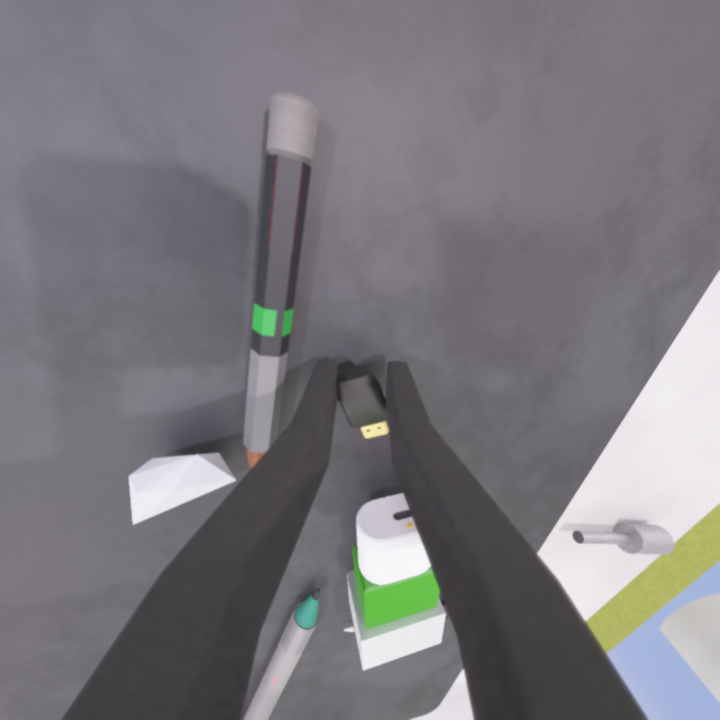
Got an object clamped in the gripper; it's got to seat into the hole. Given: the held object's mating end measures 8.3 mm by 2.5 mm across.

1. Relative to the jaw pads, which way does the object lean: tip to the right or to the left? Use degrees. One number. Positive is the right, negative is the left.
19
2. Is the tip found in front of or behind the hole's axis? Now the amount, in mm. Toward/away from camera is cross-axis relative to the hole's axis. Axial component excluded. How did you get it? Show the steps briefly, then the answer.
Tip at (376, 433), hole at (405, 514)
Gap along the axis ≈ 33.7 mm
Pushed straight in, it lands at (377, 506)
Its miss has a component of 6.0 px away from the viewer
Scale that way ≈ 2.38 px/mm
Offset = 6.0 / 2.38 = 2.5 mm
=> behind, 2.5 mm
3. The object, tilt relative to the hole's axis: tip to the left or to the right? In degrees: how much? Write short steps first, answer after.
Tip at (376, 433)
20 mm back along its center line: (356, 386)
If it were straight, that would be at (375, 379)
The difference has a component of 18.6 px to the left
At about 3.43 px/mm, that's 18.6 / 3.43 = 5.4 mm
Its rear end leans asin(5.4 / 20) = 16° that way, so its tip points to the right
=> right, 16°
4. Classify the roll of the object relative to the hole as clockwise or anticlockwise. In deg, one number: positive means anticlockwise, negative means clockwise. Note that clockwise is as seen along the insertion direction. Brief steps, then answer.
Across its tip, its midline runs from (364, 436) to (388, 430)
Matched to the hole, that would run from (364, 438) to (388, 428)
So it's rolled about 15° clockwise
=> -15
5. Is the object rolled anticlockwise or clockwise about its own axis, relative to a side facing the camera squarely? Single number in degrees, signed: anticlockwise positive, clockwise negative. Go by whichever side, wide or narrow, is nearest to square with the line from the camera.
-14
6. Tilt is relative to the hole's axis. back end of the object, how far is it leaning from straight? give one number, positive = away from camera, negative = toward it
-8°
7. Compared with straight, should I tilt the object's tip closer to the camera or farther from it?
Closer to the camera.
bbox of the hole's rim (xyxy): [392, 508, 417, 520]
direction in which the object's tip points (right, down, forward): [0.31, 0.80, 0.51]
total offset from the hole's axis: 10.3 mm
